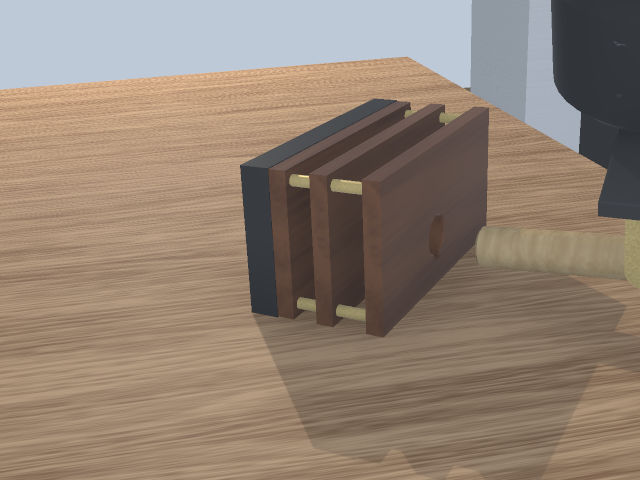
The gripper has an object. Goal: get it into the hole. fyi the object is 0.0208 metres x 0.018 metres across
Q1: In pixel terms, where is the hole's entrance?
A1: (436, 234)
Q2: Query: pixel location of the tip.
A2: (481, 246)
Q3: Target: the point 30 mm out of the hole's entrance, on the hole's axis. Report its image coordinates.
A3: (501, 243)
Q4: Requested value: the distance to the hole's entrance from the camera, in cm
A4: 41.0 cm
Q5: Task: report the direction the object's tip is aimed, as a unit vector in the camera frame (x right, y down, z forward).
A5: [-0.85, -0.07, 0.52]
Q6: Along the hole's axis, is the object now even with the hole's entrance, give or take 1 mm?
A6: No
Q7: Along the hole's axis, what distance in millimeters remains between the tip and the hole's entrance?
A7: 23 mm
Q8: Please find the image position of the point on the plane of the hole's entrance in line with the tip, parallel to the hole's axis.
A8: (432, 239)
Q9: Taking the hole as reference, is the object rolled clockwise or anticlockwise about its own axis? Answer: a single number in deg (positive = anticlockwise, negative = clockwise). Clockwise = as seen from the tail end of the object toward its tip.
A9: 47.6
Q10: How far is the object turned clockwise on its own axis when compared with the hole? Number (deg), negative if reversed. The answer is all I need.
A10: -47.6
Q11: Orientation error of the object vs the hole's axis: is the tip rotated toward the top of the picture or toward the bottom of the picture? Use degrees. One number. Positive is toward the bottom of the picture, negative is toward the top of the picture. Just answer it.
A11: 3.5
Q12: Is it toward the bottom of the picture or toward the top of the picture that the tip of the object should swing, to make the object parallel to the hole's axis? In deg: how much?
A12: Up, 3.5°
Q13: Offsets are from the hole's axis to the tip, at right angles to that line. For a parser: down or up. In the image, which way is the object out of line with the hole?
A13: down
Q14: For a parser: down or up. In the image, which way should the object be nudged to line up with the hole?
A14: up
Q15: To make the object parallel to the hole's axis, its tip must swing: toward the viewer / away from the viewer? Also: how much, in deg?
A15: Toward, 4.0°
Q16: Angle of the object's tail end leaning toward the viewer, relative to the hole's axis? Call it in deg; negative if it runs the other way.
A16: 4.0
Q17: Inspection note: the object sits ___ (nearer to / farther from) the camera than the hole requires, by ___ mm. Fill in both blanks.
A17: Nearer to, 5 mm
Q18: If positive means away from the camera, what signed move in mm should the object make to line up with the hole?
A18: +5 mm
